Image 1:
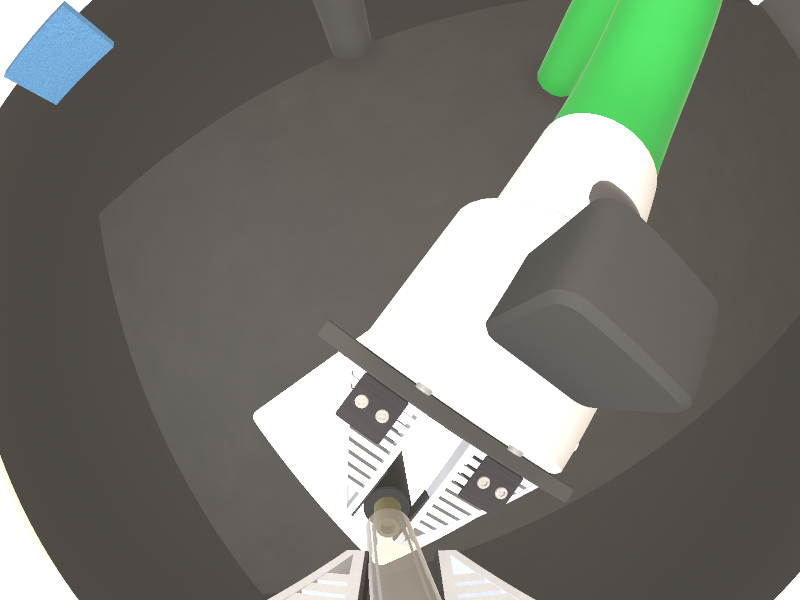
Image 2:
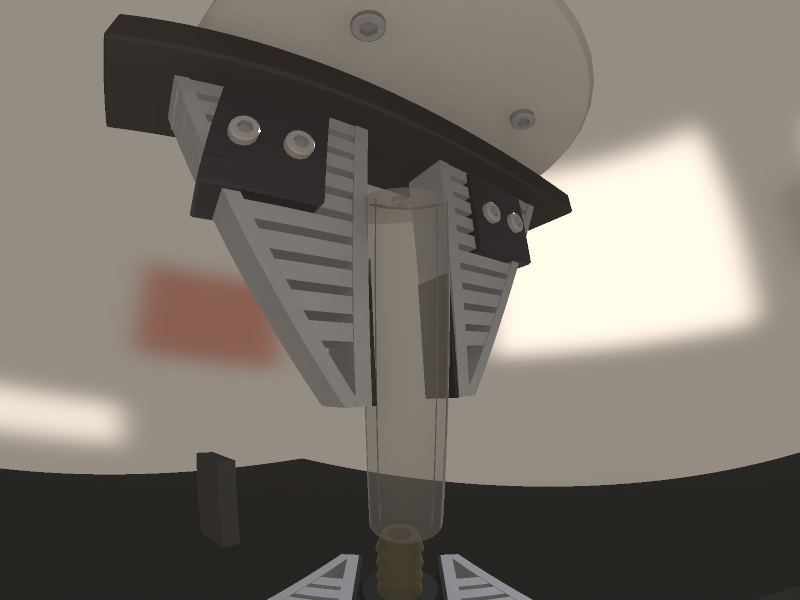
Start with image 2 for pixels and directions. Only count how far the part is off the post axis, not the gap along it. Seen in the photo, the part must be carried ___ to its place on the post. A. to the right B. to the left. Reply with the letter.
B
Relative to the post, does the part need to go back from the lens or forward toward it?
Back from the lens, 1.7 mm.
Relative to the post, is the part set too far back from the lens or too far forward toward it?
Too far forward toward the lens, 1.7 mm.
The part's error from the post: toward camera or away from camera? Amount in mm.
Toward camera, 1.7 mm.
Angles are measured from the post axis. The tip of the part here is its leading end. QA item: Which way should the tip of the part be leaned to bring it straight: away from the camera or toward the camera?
The tip should be leaned 6° toward the camera.
